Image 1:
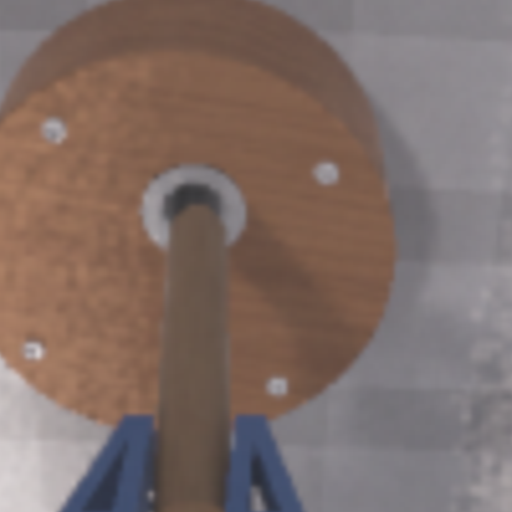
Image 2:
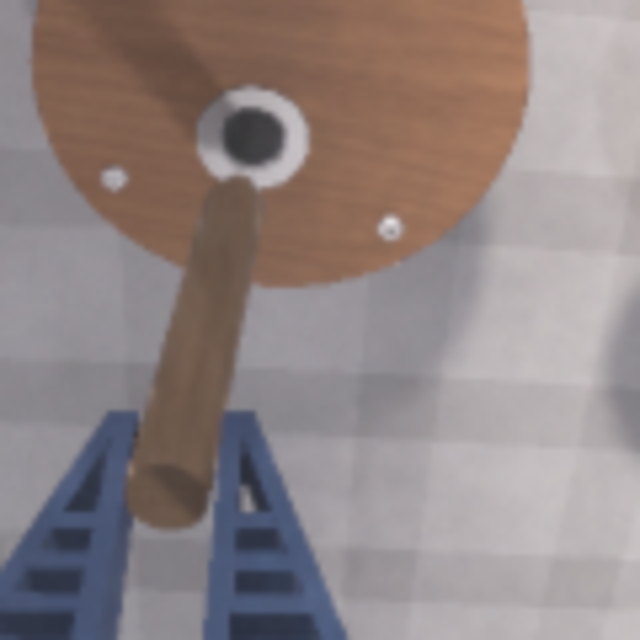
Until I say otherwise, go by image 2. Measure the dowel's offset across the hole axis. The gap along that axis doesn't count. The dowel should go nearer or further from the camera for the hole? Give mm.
Nearer, 4.5 mm.
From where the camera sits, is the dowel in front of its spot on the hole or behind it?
behind
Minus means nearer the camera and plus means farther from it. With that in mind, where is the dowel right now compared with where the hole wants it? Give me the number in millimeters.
+4.5 mm
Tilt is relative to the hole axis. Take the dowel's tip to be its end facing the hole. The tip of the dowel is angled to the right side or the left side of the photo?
It is angled to the right side.
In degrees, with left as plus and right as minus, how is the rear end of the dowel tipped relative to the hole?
+3°
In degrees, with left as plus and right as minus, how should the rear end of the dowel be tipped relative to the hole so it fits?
-3°
